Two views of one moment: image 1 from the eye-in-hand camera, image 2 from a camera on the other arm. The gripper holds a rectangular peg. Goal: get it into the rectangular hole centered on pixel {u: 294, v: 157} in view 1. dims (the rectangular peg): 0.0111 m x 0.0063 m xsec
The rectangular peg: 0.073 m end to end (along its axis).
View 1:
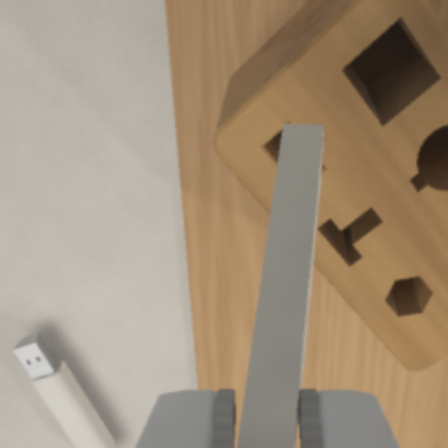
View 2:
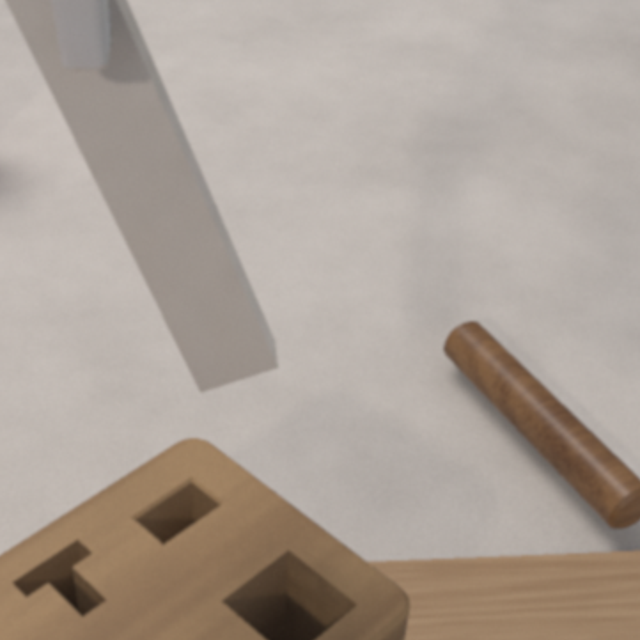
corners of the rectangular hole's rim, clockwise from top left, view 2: (134, 517), (191, 479), (220, 503), (163, 542)
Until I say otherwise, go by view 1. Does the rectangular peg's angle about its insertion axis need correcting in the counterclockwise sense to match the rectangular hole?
Yes.
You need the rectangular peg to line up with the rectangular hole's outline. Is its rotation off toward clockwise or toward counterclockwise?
It's off toward clockwise.
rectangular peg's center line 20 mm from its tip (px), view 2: (182, 246)
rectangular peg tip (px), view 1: (302, 154)
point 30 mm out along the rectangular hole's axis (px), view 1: (297, 211)
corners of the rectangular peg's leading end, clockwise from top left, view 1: (283, 123), (323, 125), (320, 183), (283, 181)
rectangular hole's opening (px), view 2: (178, 510)
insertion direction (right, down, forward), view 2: [0.00, 0.78, 0.63]
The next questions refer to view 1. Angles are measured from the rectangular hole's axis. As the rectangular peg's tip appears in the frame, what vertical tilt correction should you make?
Tip tilted down
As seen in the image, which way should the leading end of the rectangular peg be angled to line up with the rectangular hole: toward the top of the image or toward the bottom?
bottom
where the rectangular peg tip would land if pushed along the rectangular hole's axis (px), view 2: (237, 511)
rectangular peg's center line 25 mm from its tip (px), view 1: (289, 266)
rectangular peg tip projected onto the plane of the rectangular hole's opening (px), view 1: (299, 110)
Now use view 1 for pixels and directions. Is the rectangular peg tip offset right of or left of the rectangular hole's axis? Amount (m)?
0.001 m right
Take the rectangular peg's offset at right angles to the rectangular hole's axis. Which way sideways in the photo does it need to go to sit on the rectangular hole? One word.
left
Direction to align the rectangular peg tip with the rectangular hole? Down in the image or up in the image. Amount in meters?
0.009 m down
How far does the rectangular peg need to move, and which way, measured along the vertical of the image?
9 mm toward the bottom
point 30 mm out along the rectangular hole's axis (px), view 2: (171, 359)
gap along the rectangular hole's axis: 0.029 m
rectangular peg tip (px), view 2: (238, 366)
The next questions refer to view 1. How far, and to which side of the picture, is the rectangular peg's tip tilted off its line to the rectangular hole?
5° to the right
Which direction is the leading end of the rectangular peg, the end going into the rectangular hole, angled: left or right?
right
